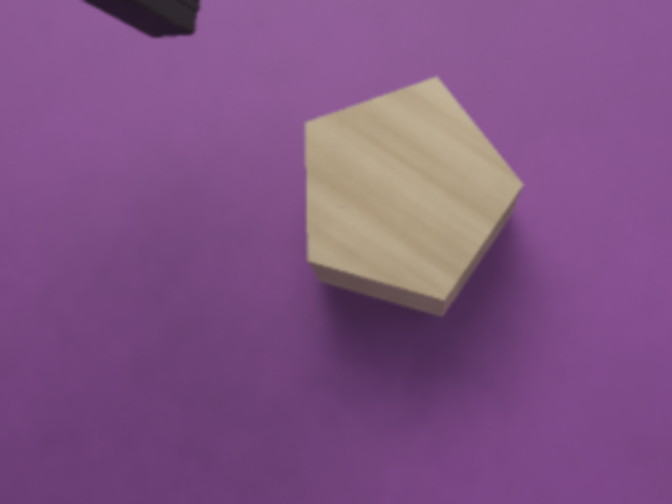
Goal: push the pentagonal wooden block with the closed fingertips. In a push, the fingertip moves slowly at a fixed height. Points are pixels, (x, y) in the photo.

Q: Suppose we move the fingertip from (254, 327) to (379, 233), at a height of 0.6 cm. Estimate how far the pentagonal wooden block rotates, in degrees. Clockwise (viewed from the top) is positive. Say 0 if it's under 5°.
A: 0
